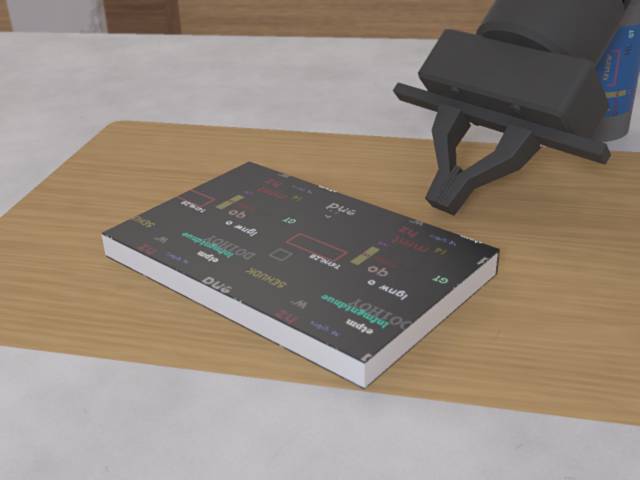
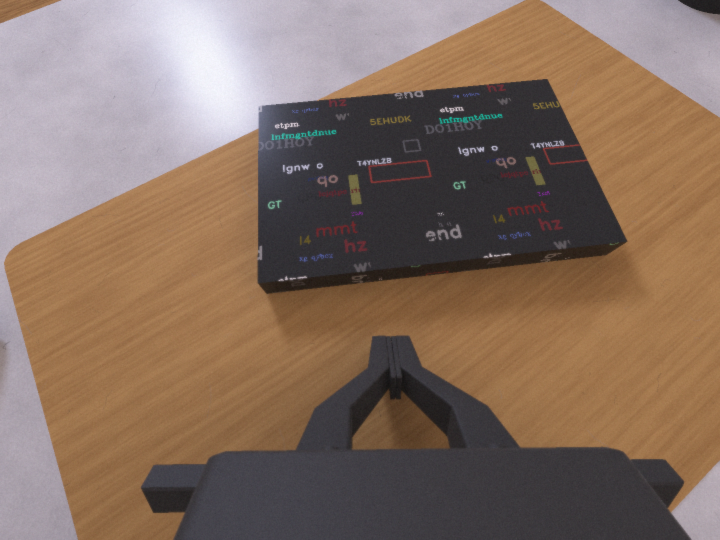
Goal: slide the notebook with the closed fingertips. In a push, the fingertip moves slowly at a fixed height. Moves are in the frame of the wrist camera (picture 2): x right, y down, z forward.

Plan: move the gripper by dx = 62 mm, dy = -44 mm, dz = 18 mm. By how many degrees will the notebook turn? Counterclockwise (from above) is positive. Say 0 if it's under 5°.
11

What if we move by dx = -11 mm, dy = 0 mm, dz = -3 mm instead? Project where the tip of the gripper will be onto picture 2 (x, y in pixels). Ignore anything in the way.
(360, 348)

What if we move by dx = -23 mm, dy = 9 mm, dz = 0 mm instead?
(328, 370)
